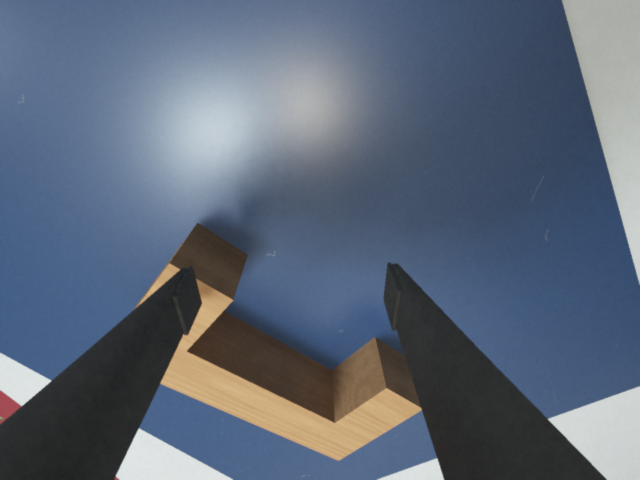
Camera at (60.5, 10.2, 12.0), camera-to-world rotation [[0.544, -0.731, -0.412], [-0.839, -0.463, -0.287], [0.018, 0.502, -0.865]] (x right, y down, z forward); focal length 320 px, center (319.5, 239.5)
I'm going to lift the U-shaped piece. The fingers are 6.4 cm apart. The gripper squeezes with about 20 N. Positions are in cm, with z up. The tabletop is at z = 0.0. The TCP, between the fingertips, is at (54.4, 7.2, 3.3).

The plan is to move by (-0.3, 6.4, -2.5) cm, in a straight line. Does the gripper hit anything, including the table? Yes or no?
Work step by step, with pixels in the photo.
Path of the gripper's tip: (291, 283) to (137, 169)
Height above the table: 3.3 cm to 0.8 cm
After 0.7 cm, a finger hits the U-shaped piece at (176, 267).
Answer: Yes

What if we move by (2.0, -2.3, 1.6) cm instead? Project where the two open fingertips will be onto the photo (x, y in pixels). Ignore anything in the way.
(282, 306) and (500, 301)

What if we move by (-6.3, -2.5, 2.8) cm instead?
(172, 475) and (345, 470)

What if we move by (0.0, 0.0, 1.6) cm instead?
(182, 318) and (396, 314)
